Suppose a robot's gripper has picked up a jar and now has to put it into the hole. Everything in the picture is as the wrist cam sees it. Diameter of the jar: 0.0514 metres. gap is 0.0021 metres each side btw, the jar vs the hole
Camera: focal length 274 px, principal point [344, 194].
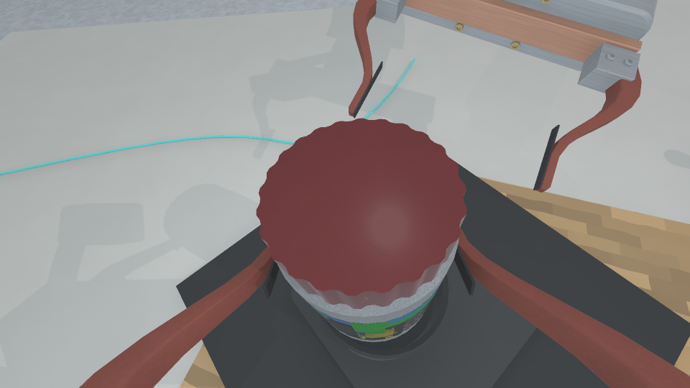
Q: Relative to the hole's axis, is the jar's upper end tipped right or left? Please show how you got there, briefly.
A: Leading end at [371, 277]
50 mm back along its center line: [362, 225]
If it were straight, that would be at [371, 230]
The difference has a component of 8.8 px left
At about 3.43 px/mm, that's 8.8 / 3.43 = 2.6 mm
Its upper end leans asin(2.6 / 50) = 3° that way, so its leading end points right
So: left
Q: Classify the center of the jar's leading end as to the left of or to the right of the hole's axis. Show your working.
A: Leading end at [371, 277], hole at [380, 279]
Gap along the axis ≈ 3.0 mm
Pushed straight in, it lands at [371, 279]
Its miss has a component of 9.1 px left
Scale that way ≈ 2.22 px/mm
Offset = 9.1 / 2.22 = 4.1 mm
So: left
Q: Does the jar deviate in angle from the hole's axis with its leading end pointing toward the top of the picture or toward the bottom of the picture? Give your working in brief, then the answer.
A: Leading end at [371, 277]
50 mm back along its center line: [362, 225]
If it were straight, that would be at [371, 230]
The difference has a component of 5.2 px toward the top of the picture
At about 3.13 px/mm, that's 5.2 / 3.13 = 1.7 mm
Its upper end leans asin(1.7 / 50) = 2° that way, so its leading end points toward the bottom of the picture
So: down
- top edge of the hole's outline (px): [376, 223]
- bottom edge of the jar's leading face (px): [374, 336]
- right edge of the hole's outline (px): [442, 278]
